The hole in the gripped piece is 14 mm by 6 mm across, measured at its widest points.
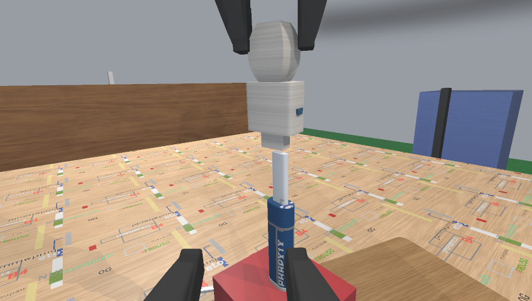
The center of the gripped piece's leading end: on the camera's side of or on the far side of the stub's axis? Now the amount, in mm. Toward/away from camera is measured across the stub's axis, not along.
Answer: Hard to tell from this view: somewhere between 1.0 mm to the camera's side and 10.0 mm to the far side. I'd look again from closer, or from another side.
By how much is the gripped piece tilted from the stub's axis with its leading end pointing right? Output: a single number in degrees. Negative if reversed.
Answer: 0
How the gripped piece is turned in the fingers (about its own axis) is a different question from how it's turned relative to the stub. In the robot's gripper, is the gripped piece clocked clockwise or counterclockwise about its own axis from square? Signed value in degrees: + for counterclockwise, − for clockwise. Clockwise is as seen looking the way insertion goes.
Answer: -27
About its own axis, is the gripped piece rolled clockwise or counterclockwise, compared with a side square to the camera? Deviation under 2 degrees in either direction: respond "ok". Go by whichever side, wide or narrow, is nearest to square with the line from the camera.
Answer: Clockwise
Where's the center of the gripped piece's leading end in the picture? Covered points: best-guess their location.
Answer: (275, 147)
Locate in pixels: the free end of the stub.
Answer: (279, 152)
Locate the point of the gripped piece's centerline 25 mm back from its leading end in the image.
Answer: (275, 109)
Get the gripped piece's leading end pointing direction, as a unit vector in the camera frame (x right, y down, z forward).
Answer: [0.02, 0.95, 0.31]
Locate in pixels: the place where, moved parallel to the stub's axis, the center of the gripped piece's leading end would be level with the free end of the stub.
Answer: (275, 151)
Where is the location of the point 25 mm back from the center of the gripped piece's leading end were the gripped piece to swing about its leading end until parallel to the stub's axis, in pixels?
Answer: (274, 108)
